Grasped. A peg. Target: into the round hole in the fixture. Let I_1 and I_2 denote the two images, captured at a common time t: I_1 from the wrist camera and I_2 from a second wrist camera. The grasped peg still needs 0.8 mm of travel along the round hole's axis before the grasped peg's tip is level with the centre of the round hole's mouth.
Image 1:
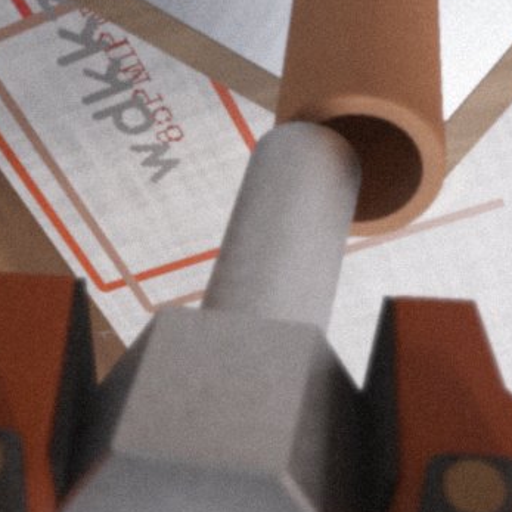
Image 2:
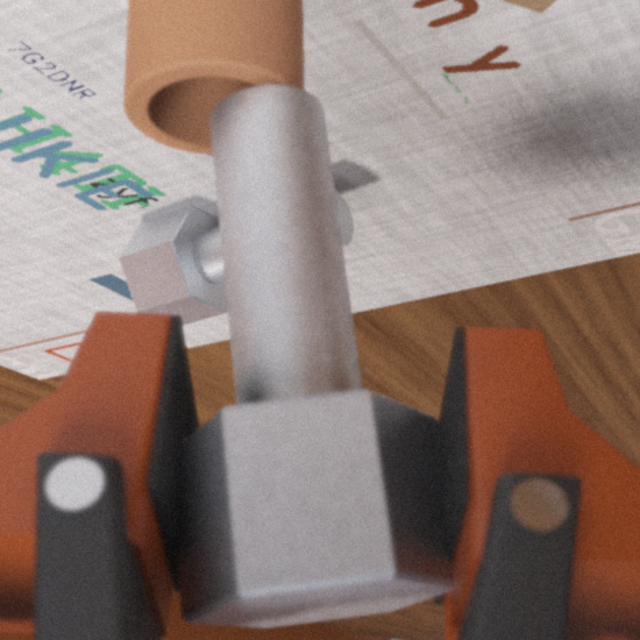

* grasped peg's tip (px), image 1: (304, 169)
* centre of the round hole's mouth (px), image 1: (356, 169)
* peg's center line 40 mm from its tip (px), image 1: (231, 436)
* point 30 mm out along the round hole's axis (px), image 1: (346, 354)
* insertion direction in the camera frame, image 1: [0.10, -0.64, 0.76]
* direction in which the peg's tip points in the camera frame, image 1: [0.20, -0.65, 0.73]
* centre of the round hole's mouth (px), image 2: (214, 113)
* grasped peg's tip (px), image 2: (267, 117)
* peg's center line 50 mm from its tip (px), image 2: (320, 575)
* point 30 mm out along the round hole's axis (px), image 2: (211, 373)
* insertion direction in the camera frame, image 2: [-0.02, -0.94, 0.35]
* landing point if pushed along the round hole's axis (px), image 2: (267, 111)
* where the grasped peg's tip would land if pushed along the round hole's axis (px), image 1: (305, 165)
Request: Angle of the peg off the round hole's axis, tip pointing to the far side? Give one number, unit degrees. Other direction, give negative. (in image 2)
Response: +2.0
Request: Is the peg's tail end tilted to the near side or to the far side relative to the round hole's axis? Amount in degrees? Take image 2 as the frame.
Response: near side, 2.0 deg
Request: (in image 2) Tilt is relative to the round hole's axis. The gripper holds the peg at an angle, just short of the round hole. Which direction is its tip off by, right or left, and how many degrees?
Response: Left, 5.4 degrees
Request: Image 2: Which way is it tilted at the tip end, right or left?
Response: left
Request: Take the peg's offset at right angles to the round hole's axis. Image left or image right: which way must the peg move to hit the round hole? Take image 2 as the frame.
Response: Image left
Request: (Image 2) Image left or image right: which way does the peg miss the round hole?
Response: Image right
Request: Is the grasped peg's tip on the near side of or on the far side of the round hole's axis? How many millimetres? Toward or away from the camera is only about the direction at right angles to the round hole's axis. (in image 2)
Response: near side, 1 mm
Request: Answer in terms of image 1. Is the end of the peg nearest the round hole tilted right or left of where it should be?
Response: right
